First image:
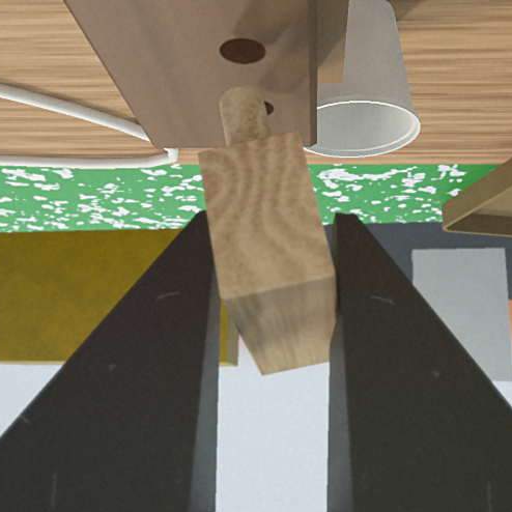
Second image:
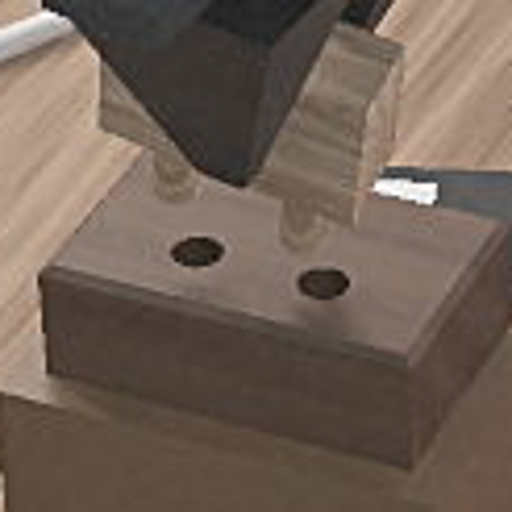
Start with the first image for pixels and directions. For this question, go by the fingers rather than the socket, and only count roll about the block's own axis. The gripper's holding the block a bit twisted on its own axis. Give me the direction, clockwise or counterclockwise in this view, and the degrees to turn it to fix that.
Clockwise, 7°

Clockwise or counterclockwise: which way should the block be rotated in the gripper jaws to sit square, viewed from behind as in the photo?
Clockwise

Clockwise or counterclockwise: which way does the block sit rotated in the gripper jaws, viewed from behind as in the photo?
Counterclockwise

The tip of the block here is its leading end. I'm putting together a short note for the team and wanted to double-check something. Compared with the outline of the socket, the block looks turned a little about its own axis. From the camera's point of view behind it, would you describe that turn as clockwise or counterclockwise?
Counterclockwise

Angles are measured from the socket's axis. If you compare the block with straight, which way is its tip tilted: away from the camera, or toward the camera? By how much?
Away from the camera, 14 degrees

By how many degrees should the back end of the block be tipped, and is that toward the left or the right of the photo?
11°, toward the left.

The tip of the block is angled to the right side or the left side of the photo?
It is angled to the left side.

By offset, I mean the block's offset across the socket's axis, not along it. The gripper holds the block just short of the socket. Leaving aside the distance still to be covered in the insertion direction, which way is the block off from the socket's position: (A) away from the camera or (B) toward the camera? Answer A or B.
A
